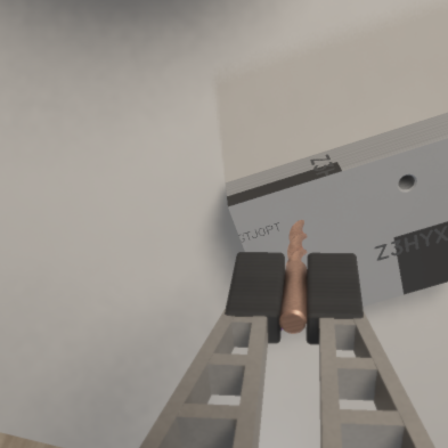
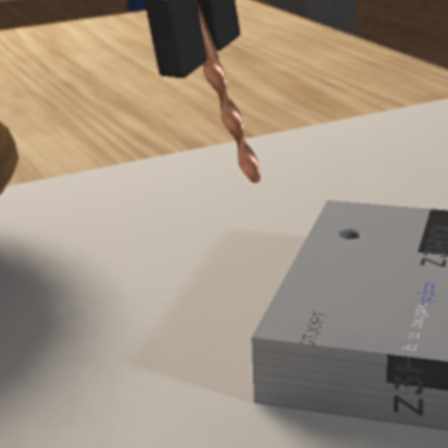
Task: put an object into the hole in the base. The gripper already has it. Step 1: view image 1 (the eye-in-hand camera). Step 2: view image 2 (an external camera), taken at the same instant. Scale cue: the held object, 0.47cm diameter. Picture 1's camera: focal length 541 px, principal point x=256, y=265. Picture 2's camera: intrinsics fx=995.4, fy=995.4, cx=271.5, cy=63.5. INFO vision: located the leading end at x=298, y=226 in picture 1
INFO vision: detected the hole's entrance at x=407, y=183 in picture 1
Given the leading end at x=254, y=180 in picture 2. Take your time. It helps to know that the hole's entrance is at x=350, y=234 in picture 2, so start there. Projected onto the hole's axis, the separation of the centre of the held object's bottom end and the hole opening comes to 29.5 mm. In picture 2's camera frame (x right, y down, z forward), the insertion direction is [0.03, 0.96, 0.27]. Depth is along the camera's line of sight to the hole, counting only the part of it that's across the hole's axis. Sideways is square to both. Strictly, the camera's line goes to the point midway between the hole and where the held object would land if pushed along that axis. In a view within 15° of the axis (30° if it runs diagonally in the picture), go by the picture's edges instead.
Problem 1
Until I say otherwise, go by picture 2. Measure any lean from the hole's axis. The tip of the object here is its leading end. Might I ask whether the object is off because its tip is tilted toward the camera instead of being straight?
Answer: No
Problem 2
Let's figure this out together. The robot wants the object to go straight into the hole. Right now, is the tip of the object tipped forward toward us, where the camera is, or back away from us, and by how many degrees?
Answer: Back away from us, 2 degrees.
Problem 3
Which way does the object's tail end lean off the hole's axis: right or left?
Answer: Left
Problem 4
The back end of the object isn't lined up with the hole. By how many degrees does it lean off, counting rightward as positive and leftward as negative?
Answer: -17°
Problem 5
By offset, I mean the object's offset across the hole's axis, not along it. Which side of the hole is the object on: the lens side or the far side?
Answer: the lens side
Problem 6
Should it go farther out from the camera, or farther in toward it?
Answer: Farther out from the camera, 32.6 mm.
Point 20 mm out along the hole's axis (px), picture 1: x=429, y=214
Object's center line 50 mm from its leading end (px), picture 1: x=293, y=309
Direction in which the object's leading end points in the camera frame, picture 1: [0.09, -0.37, 0.93]
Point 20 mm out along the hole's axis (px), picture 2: x=349, y=165
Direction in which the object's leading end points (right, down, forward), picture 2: [0.33, 0.90, 0.28]
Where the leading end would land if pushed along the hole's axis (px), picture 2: x=258, y=293
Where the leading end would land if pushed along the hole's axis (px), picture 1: x=283, y=177
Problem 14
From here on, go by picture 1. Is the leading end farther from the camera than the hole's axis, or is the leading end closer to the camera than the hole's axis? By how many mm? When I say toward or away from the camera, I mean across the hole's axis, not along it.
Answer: Closer, 23.0 mm
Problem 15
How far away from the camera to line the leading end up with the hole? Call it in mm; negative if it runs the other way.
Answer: 23.0
